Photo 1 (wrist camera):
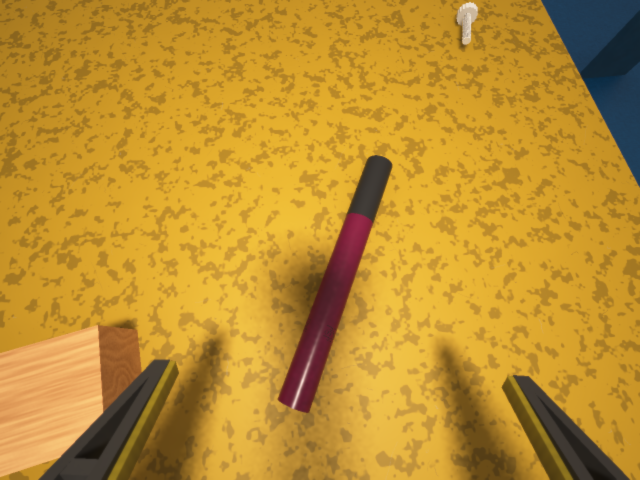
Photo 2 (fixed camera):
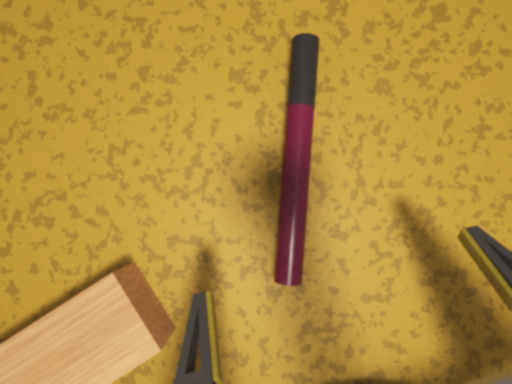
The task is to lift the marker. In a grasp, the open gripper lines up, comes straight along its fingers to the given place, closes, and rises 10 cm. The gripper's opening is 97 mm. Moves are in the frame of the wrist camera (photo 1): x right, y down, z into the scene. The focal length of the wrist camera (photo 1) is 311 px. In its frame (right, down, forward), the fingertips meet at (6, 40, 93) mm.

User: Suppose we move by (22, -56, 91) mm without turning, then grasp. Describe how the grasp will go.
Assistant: It's held firmly, and lifts cleanly.

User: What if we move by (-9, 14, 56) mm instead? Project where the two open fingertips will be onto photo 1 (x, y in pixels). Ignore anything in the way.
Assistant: (212, 347) and (415, 356)

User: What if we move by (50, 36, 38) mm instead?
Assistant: (339, 415) and (570, 426)

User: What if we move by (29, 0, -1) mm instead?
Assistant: (273, 367) and (602, 382)

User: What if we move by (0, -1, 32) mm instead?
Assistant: (214, 331) and (456, 342)
